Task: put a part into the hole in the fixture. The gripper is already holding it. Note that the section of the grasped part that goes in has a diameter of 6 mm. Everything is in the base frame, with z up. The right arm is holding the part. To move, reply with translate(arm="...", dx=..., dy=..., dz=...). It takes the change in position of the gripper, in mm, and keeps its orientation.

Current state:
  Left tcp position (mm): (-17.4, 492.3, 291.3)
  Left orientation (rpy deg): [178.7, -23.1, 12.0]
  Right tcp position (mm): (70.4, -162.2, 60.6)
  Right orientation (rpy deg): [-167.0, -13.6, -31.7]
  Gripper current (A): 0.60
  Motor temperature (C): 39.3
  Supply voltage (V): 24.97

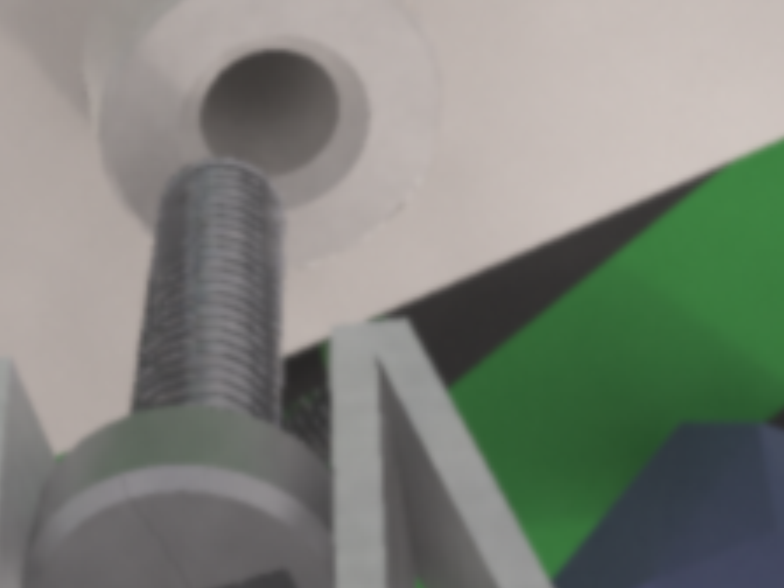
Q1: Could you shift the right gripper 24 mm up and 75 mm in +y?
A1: translate(arm="right", dx=0.0, dy=75.0, dz=24.0)

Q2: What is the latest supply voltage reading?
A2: 24.97 V
